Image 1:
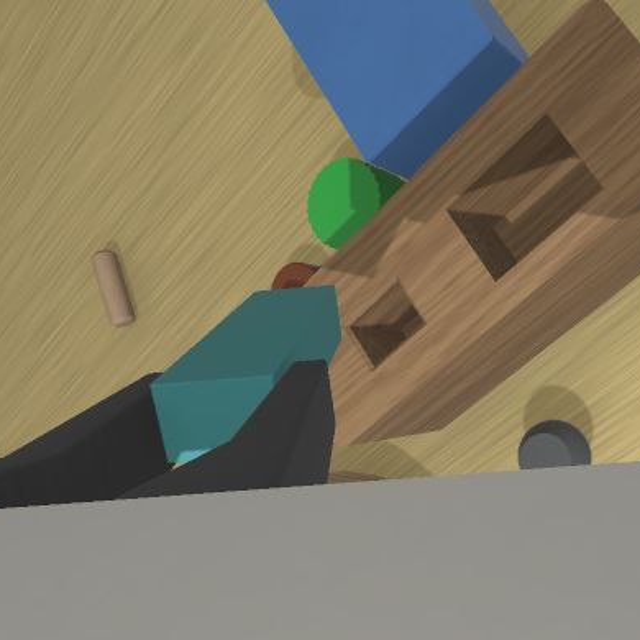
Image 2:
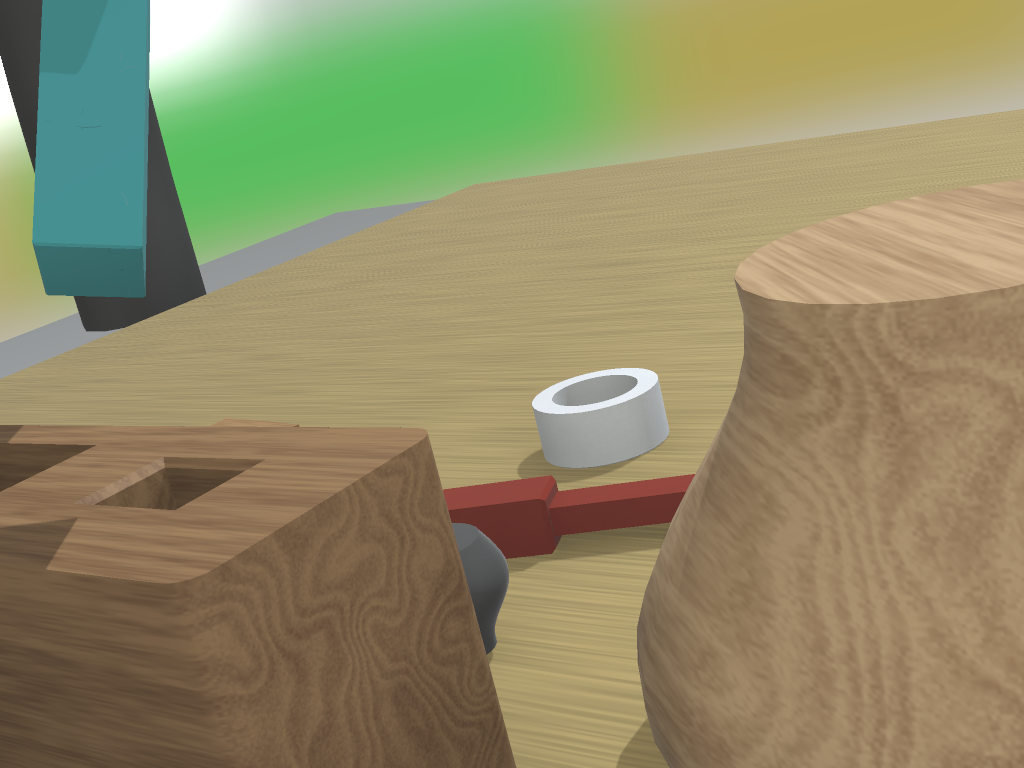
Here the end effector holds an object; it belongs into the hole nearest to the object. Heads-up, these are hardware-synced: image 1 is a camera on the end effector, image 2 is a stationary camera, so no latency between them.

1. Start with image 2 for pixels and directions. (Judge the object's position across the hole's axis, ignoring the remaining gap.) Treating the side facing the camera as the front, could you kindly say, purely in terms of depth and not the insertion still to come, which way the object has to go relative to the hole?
Toward the back

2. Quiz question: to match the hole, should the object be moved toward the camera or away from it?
Away from it

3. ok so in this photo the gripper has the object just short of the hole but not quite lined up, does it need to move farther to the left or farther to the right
farther to the right

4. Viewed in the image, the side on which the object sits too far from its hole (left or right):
Left

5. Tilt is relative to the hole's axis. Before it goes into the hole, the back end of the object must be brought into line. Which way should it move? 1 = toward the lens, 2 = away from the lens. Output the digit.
1

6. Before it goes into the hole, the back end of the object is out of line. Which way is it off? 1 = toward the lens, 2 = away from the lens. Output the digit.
2

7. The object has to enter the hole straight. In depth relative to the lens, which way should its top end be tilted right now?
Toward the lens

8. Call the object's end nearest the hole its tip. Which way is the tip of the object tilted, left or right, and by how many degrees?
Left, 18 degrees

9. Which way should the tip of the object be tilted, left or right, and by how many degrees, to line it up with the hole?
Right, 18 degrees
